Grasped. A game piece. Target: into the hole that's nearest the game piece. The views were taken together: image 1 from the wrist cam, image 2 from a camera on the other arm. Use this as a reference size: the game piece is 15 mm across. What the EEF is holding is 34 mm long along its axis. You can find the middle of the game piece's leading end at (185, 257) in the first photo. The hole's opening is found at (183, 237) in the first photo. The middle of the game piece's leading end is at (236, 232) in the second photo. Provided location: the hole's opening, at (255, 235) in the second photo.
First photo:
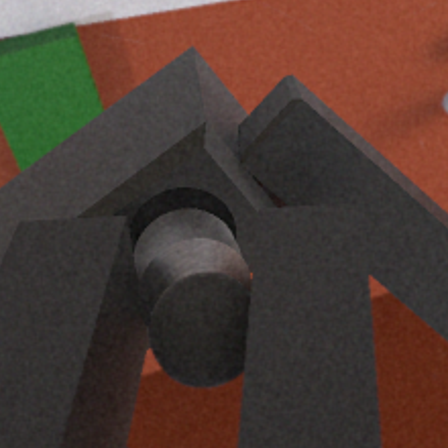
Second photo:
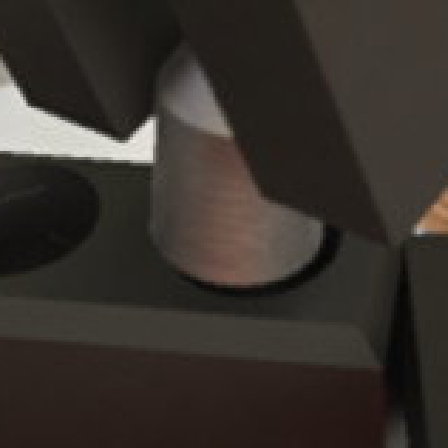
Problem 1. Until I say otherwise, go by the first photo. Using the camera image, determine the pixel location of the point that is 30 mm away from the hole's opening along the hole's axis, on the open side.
(191, 343)
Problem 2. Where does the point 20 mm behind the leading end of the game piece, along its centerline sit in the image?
(199, 306)
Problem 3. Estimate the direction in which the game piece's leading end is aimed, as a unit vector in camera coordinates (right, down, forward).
[-0.27, -0.12, 0.96]
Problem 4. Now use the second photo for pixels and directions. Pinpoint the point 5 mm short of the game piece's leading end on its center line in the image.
(240, 186)
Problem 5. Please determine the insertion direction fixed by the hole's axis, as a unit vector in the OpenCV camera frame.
[0.02, 0.83, 0.55]
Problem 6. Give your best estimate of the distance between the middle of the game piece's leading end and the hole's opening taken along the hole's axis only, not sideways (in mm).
2.1
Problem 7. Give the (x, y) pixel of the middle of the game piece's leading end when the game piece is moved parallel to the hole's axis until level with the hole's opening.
(238, 250)
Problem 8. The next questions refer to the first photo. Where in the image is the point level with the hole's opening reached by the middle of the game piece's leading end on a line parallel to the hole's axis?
(185, 251)
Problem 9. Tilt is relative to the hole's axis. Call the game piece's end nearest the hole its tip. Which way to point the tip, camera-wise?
Toward the camera.
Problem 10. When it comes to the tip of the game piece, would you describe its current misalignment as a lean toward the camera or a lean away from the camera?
Away
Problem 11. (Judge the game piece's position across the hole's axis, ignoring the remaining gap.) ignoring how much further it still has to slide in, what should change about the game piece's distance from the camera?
make it closer
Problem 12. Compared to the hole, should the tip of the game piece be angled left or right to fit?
Right.
